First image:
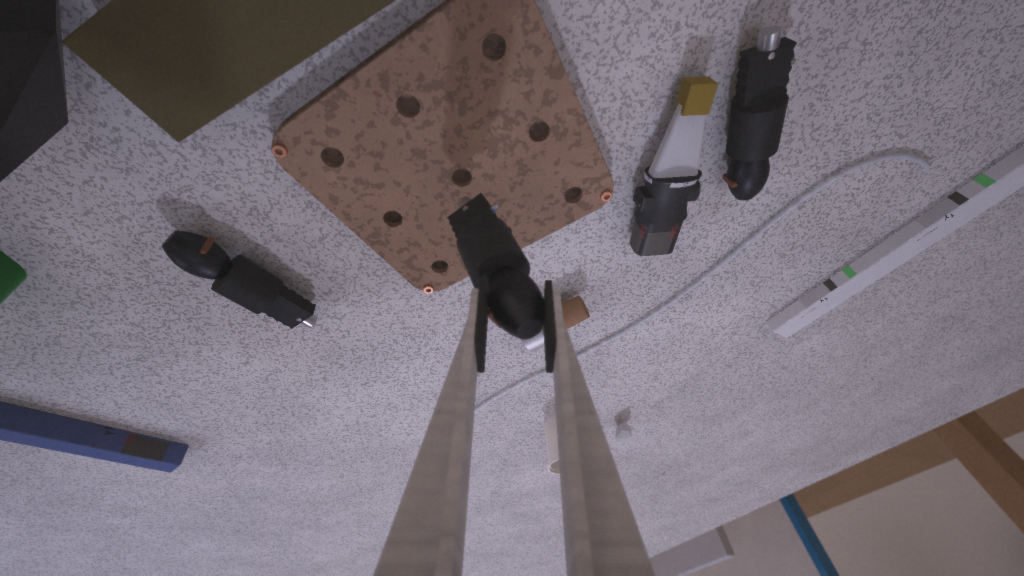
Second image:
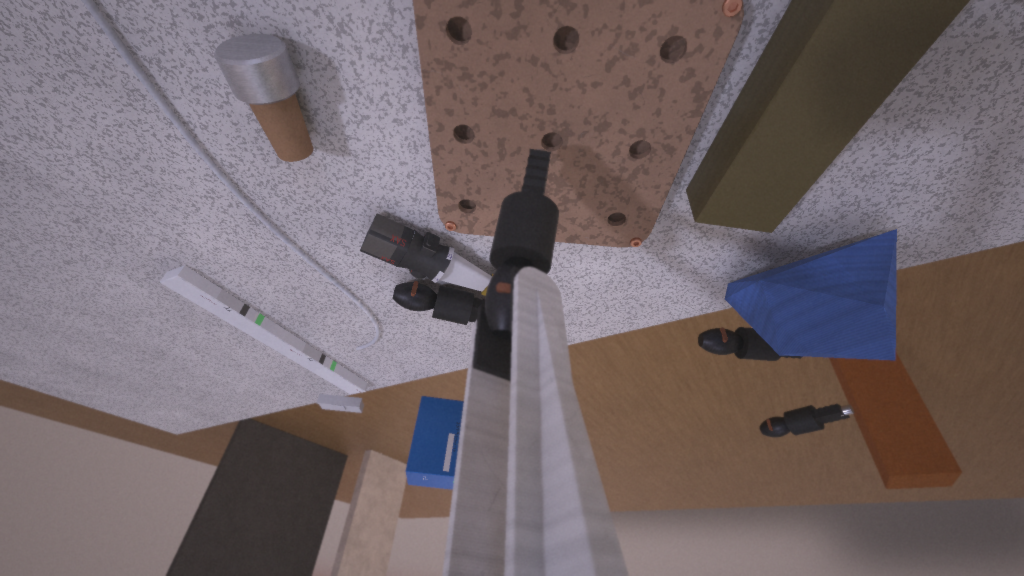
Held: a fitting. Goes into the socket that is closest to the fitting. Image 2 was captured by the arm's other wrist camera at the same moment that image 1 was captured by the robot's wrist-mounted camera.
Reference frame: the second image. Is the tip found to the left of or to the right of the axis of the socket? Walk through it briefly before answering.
Tip at [540, 155], socket at [551, 142]
Gap along the axis ≈ 12.3 mm
Pushed straight in, it lands at [541, 136]
Its miss has a component of 10.6 px to the left
Scale that way ≈ 2.61 px/mm
Offset = 10.6 / 2.61 = 4.1 mm
Answer: left
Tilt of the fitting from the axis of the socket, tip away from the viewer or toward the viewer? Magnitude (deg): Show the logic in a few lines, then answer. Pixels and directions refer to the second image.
If it were straight, the fitting would be seen about 34° from end-on
It's seen about 46° from end-on
Its rear end leans 46 - 34 = 12° away from the viewer, so its tip points toward the viewer
Answer: toward, 12°
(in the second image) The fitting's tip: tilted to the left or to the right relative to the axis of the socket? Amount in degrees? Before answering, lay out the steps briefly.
Tip at [540, 155]
50 mm back along its center line: [517, 275]
If it were straight, that would be at [535, 257]
The difference has a component of 18.1 px to the left
At about 3.31 px/mm, that's 18.1 / 3.31 = 5.5 mm
Its rear end leans asin(5.5 / 50) = 6° that way, so its tip points to the right
Answer: right, 6°
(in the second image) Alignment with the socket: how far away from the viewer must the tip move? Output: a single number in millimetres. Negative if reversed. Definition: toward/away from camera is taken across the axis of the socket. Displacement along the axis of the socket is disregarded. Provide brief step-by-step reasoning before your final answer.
The second image: tip at [540, 155], socket at [551, 142]
The first image: tip at [465, 204], socket at [462, 177]
Let g be the gap along the axis, d the offset away from the second image's camera, and s the offset to the right in the second image
s ≈ -4.0 mm
In the second image it looks 4.6 mm out along the axis: 0.54 g + 0.84 d + 0.02 s = 4.6
In the first image it looks 10.1 mm out along the axis: 0.5 g - 0.5 d - 0.71 s = 10.1
Solving: g = 12.2 mm, d = -2.3 mm
Answer: 2.3
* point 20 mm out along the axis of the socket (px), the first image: [464, 204]
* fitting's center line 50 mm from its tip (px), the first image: [506, 284]
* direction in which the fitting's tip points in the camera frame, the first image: [-0.34, -0.66, 0.67]
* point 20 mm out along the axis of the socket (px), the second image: [551, 174]
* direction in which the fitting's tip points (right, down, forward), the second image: [0.17, -0.89, 0.43]
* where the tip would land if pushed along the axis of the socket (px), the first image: [463, 187]
